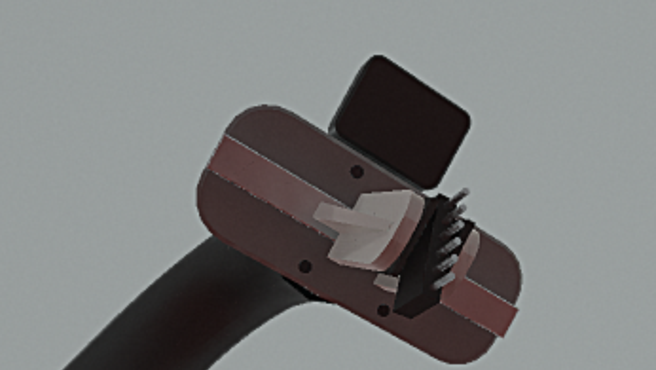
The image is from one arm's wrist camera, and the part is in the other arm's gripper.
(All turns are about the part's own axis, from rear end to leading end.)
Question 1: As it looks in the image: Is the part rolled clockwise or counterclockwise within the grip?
counterclockwise

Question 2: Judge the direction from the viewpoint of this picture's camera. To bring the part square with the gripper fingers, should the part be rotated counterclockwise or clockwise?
clockwise
